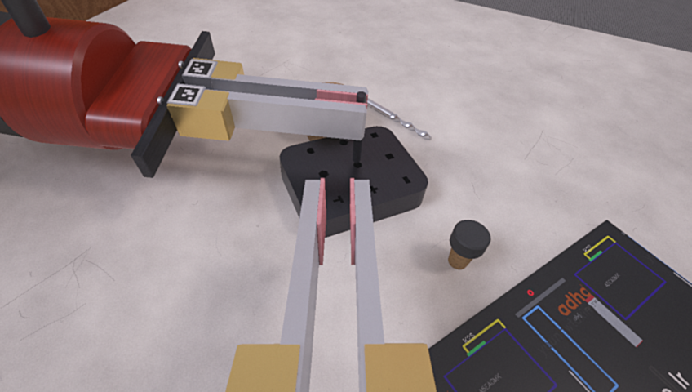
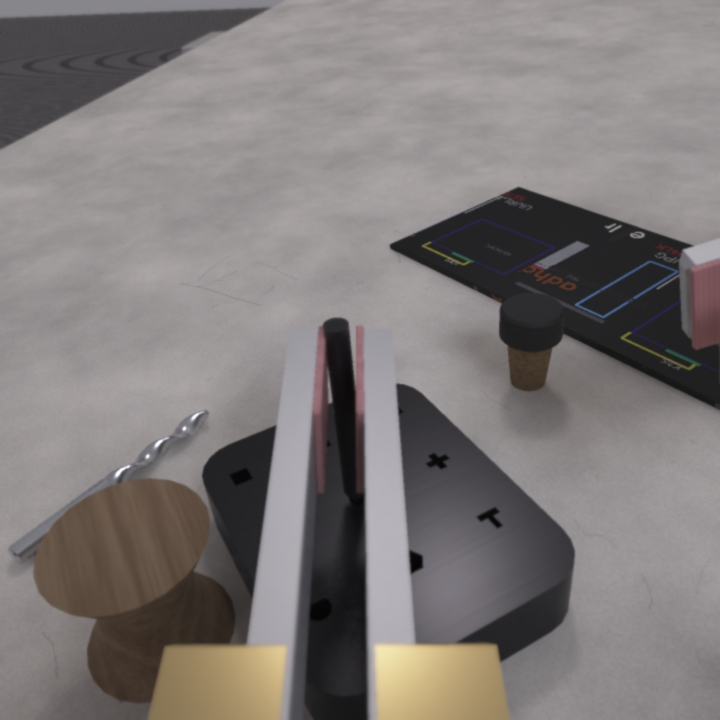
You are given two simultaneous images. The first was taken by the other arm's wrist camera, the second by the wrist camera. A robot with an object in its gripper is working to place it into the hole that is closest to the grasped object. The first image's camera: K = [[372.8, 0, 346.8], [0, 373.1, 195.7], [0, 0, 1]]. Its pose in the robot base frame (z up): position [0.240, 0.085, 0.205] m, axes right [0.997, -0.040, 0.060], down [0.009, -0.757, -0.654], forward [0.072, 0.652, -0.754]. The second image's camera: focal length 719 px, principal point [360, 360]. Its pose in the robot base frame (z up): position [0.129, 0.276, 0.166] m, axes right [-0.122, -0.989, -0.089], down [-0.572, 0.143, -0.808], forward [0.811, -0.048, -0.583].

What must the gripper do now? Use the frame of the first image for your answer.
Shift the object 1.2 mm to the right and 1.1 mm toward the viewer. Then push it straight in.
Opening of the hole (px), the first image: [357, 164]
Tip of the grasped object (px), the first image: [356, 162]
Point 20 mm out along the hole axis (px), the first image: [360, 143]
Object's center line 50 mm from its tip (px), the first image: [360, 103]
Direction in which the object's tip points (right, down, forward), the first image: [-0.04, 0.65, 0.76]
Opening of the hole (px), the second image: [360, 496]
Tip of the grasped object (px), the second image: [355, 498]
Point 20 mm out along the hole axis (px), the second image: [353, 441]
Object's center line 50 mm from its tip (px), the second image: [338, 347]
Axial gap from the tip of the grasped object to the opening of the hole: 0.8 mm
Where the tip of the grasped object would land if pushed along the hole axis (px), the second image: [356, 500]
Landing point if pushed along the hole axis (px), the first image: [356, 163]
